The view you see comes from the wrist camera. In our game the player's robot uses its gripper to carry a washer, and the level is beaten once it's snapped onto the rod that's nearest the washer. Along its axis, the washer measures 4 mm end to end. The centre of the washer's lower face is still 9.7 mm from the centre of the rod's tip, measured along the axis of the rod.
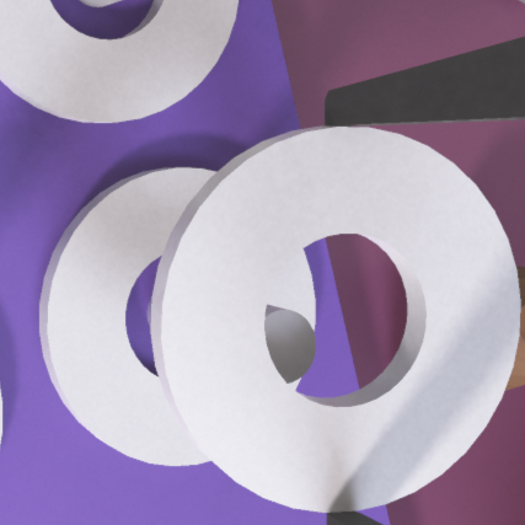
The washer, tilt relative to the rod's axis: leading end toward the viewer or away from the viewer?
Away
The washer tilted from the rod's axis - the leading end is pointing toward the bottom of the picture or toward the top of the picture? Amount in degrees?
Up, 5 degrees
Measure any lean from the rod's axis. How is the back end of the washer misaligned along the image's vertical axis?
Tilted down
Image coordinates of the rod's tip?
(284,346)
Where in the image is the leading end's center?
(329,313)
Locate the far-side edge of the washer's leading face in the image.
(490,360)
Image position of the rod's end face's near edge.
(252,338)
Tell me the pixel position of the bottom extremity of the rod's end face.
(275,383)
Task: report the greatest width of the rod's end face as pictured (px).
75 px
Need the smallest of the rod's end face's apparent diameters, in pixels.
64 px
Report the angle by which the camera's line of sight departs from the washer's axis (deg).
30 degrees
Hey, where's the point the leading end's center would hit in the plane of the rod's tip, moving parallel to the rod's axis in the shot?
(287,303)
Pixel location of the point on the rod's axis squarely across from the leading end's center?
(326,360)
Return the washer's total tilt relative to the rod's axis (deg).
7 degrees
